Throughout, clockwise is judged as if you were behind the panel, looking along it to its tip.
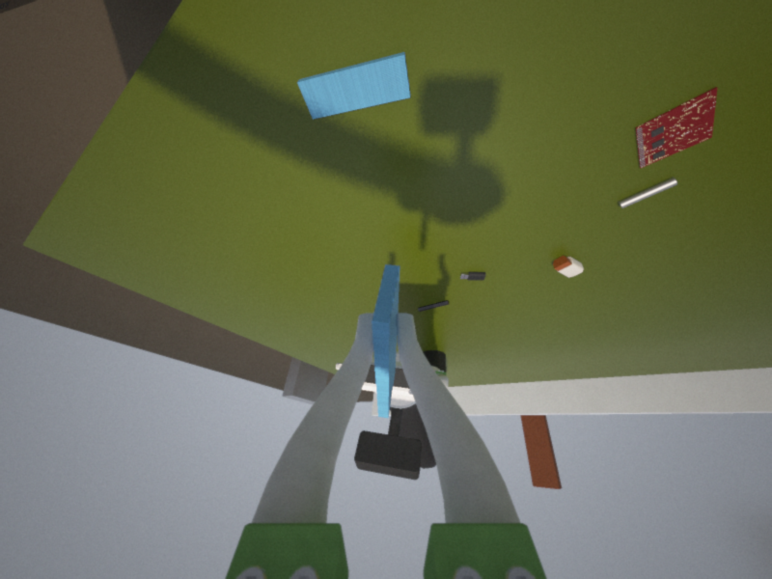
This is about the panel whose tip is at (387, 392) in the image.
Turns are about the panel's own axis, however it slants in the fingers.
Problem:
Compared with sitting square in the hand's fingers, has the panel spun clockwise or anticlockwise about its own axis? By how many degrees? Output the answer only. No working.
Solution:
9° clockwise

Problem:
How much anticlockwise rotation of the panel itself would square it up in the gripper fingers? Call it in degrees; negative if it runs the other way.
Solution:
9

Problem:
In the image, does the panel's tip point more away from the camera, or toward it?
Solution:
away
